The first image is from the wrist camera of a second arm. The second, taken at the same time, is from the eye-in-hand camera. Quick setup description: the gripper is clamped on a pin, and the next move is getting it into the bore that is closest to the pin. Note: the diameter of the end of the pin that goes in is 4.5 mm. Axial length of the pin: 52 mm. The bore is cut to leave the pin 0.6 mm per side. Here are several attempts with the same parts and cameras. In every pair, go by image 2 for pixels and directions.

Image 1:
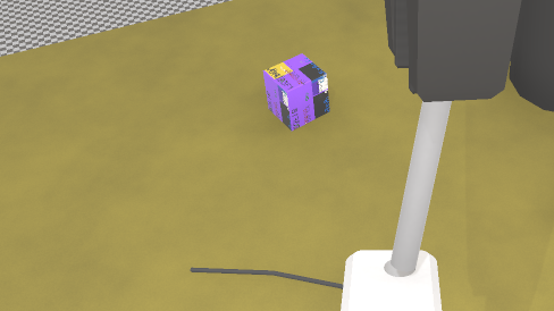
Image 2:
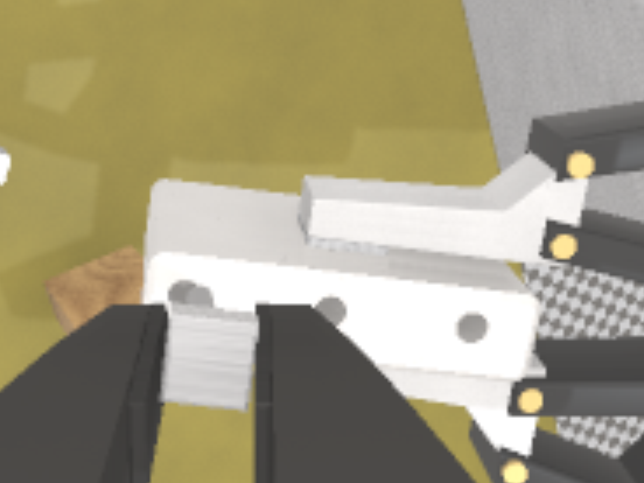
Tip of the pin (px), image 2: [199, 298]

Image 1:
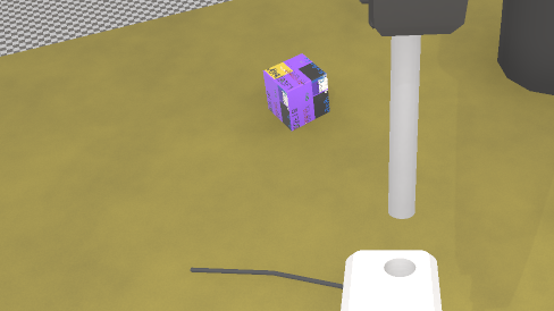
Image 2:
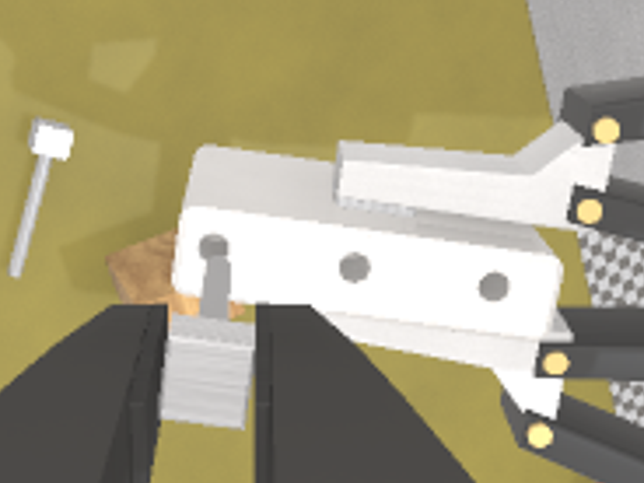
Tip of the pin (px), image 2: [218, 268]
